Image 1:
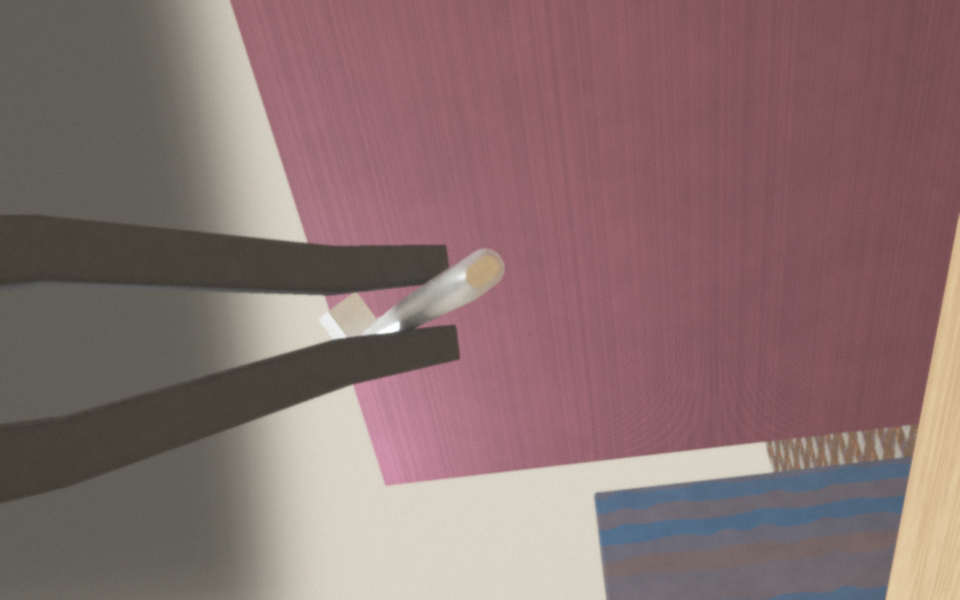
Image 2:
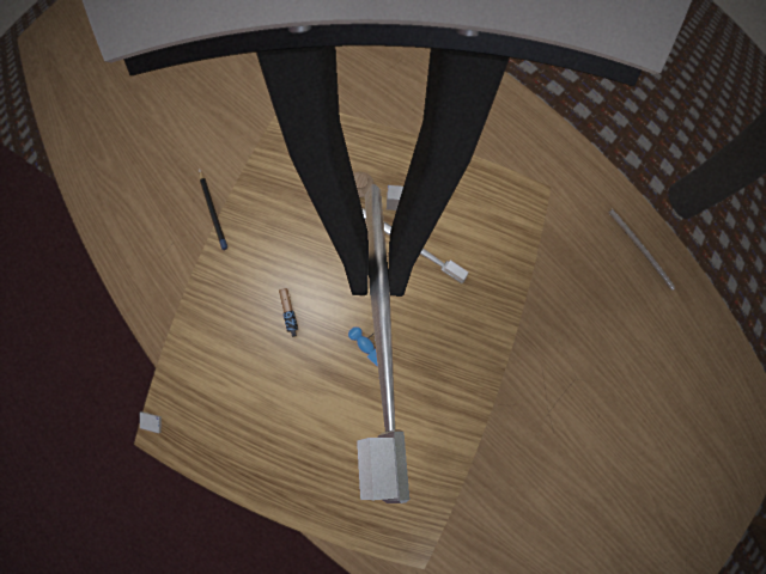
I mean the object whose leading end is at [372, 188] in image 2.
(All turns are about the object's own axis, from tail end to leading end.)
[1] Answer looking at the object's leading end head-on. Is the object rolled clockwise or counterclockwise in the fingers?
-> counterclockwise

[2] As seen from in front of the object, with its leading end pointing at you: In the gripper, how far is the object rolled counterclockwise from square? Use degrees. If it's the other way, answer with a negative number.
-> 30

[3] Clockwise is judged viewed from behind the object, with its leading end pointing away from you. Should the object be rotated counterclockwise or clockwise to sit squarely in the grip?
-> counterclockwise

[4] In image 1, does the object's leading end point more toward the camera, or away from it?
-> toward
